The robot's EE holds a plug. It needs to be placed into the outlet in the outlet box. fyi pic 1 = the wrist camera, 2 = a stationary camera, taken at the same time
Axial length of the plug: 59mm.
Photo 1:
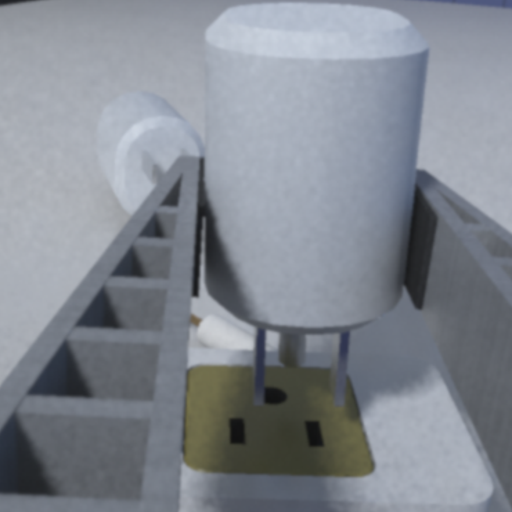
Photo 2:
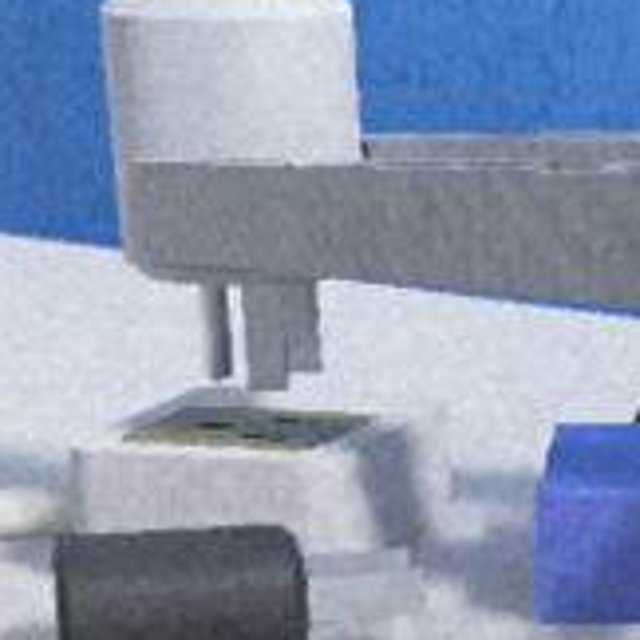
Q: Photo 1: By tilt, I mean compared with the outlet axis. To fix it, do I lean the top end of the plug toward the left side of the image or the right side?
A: Right side
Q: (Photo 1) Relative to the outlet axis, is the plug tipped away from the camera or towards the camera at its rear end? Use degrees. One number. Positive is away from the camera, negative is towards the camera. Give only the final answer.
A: 0
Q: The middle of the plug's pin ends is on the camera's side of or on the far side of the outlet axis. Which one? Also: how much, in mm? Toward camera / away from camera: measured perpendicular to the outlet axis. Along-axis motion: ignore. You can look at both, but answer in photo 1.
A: 0 mm
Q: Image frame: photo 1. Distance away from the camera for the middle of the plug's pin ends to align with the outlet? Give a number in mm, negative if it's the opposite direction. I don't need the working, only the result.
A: 0
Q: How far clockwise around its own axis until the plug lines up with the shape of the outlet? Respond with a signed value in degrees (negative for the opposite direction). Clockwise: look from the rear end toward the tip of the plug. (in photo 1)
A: 0
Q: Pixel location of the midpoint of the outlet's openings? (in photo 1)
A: (273, 414)
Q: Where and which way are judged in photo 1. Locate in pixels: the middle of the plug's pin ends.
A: (294, 380)
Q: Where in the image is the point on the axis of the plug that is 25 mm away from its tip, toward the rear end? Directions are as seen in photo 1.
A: (302, 241)
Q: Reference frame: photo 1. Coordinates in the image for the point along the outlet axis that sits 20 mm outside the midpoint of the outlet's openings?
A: (282, 309)
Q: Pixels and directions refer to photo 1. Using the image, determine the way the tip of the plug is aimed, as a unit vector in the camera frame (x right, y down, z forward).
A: [-0.01, 0.92, 0.39]
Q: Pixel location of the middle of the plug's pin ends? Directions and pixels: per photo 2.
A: (255, 379)
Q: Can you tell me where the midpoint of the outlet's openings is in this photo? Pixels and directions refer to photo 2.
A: (249, 427)
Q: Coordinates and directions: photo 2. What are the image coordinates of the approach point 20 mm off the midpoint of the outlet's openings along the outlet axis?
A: (241, 298)
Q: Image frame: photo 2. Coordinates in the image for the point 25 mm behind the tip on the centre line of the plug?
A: (242, 217)
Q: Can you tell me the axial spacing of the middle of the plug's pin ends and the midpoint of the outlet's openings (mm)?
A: 7
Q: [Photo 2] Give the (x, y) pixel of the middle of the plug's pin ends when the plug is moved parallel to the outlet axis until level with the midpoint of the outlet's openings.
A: (258, 423)
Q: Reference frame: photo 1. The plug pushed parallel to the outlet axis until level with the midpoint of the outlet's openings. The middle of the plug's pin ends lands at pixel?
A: (290, 415)
